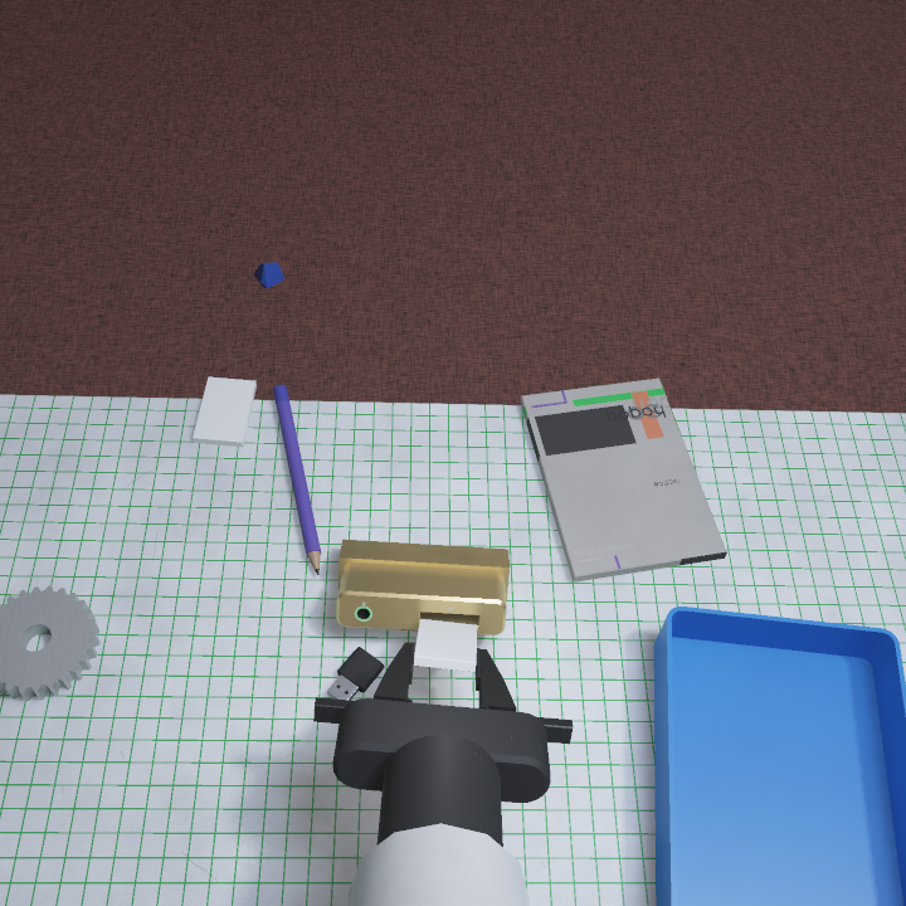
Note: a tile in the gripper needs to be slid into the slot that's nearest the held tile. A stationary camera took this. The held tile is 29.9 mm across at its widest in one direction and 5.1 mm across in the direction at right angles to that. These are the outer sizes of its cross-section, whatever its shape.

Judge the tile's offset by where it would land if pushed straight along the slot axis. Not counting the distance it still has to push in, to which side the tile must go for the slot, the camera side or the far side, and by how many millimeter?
To the camera side, 2.1 mm.

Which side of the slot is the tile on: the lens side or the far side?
the far side

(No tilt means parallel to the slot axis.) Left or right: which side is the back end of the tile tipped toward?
Left

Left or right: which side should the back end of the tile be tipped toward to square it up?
Right

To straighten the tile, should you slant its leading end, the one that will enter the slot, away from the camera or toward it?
toward

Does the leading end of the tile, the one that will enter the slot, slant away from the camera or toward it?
away

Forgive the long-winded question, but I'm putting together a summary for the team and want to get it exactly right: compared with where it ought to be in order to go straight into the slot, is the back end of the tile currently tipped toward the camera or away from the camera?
Toward
